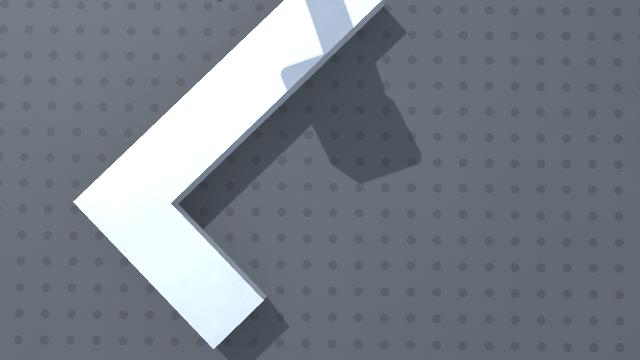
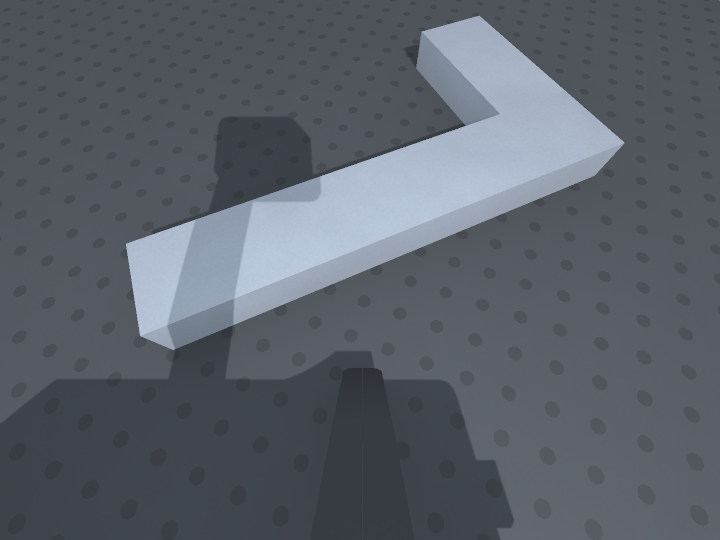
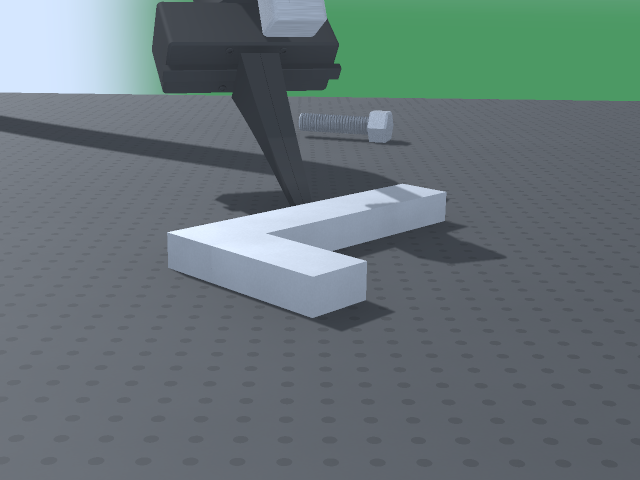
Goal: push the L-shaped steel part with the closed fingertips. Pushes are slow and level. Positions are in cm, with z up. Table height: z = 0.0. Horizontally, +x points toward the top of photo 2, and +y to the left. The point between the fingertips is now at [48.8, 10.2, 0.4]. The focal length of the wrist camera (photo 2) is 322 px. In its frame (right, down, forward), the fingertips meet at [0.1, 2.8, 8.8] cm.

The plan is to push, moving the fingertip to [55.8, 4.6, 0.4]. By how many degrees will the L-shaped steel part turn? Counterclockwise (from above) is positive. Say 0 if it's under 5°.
7

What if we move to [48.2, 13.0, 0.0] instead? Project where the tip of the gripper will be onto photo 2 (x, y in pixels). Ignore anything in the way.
[259, 400]
